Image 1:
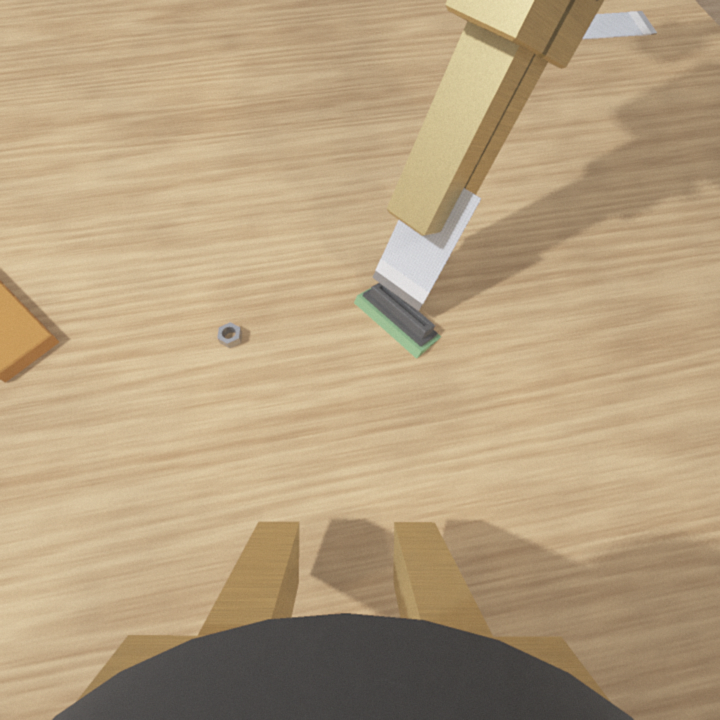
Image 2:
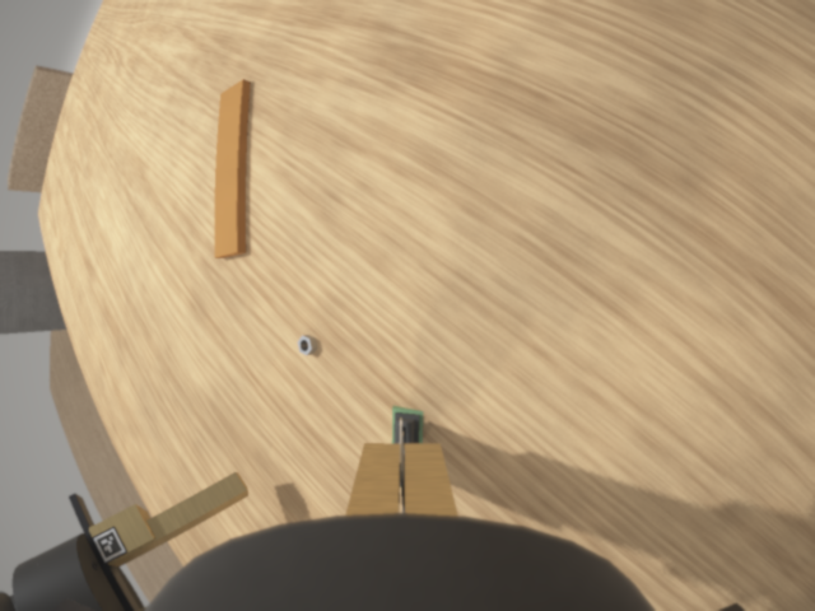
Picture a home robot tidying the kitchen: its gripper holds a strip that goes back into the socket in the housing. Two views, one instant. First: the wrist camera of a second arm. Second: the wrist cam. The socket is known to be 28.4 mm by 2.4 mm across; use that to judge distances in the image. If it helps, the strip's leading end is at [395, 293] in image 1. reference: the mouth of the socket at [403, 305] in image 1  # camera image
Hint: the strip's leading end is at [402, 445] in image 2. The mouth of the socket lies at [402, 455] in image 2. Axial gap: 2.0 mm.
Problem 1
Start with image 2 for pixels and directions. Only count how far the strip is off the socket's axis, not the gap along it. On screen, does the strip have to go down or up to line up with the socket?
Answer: Down
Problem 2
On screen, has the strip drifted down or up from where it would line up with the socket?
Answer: Up
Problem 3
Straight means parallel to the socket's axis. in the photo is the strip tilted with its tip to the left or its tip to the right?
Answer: left
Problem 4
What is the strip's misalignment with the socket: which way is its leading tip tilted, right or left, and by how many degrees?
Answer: Left, 15.3 degrees
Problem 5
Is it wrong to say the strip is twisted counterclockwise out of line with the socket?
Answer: No
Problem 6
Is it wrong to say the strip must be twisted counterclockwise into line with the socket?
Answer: Yes
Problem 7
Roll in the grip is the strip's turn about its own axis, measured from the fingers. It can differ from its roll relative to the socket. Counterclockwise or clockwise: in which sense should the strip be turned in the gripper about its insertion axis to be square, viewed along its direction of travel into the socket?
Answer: Clockwise
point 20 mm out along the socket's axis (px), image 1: [416, 271]
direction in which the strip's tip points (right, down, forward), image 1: [-0.35, 0.72, 0.59]
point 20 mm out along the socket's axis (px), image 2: [390, 473]
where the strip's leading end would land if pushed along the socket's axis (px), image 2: [403, 443]
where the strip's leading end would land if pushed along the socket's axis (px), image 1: [394, 296]
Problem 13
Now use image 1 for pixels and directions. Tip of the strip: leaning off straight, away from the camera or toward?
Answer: Toward
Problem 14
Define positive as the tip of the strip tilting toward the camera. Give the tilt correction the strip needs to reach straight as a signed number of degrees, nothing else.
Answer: -14.5
